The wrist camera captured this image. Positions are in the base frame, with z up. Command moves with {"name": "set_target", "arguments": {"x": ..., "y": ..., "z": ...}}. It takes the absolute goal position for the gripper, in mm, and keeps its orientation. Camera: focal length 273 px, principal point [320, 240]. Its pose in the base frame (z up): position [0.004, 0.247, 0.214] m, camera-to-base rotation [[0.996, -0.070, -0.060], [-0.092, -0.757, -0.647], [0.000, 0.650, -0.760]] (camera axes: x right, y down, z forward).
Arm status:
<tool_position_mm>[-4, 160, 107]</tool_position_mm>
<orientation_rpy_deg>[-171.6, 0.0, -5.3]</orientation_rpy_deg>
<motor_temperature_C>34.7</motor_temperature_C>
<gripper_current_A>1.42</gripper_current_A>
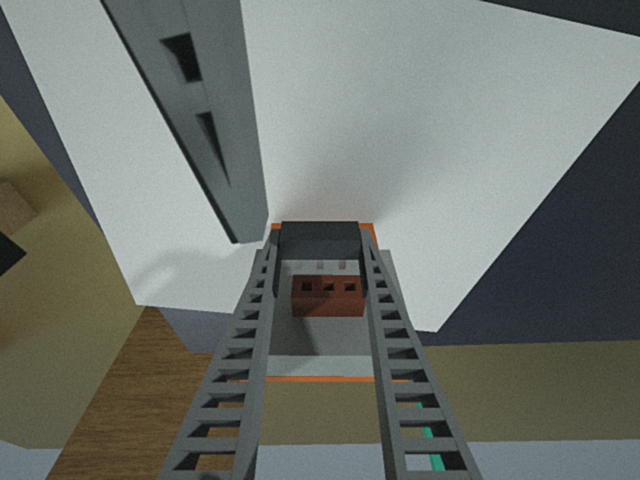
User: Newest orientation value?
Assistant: [-171.6, 0.0, -5.3]
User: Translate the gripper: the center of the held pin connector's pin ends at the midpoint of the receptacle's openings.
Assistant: {"name": "set_target", "arguments": {"x": 0, "y": 148, "z": 111}}
